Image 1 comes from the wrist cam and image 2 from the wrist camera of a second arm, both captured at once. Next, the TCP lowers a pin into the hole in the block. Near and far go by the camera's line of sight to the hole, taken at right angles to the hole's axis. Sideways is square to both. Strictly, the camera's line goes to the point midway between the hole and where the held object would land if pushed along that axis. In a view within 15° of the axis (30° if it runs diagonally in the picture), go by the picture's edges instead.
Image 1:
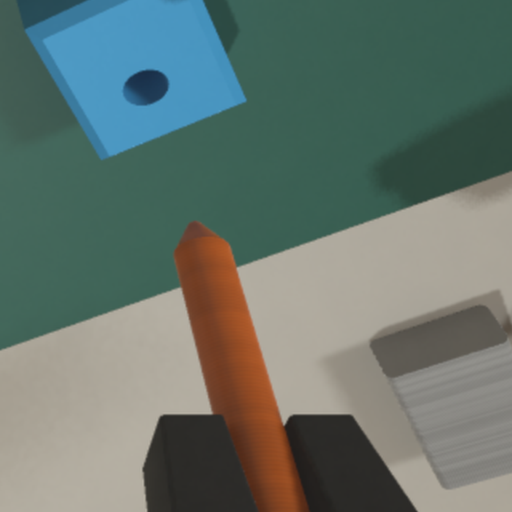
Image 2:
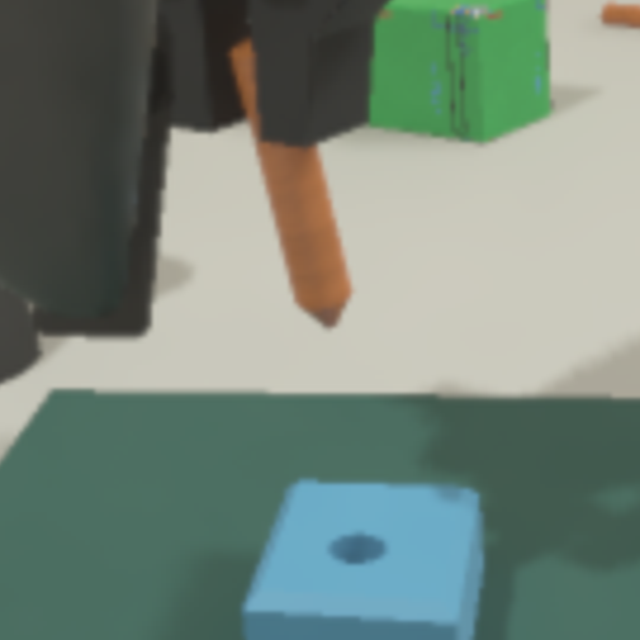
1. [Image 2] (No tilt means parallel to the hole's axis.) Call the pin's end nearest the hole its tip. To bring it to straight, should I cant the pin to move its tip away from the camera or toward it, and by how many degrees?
Tip toward the camera, 6°

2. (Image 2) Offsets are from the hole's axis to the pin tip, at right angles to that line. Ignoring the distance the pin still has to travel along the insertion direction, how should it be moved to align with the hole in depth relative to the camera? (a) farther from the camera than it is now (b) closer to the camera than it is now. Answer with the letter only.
b

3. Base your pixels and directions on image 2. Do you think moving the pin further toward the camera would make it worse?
No

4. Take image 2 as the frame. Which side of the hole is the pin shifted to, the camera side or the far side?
The far side, 1 mm.

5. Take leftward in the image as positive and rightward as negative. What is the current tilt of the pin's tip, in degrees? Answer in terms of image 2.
-8°

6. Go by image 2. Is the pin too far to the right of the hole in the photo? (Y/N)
N
